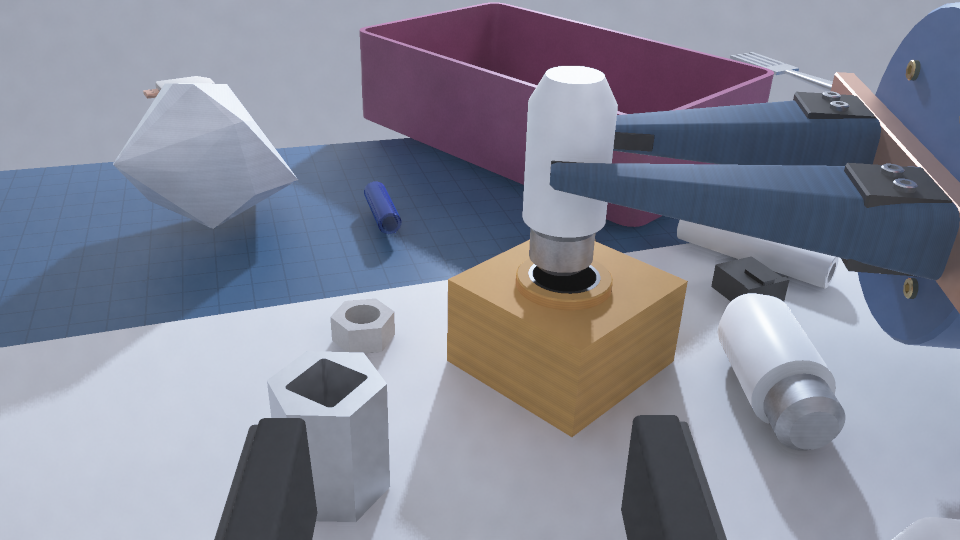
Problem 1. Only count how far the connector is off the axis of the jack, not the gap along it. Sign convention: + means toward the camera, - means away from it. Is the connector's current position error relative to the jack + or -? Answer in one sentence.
The error is -.

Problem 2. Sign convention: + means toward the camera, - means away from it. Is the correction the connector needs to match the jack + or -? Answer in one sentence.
The correction is +.

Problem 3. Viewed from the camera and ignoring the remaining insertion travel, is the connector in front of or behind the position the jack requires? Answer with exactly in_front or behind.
behind

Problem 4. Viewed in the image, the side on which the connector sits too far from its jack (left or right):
Left

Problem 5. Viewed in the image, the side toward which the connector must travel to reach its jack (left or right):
Right
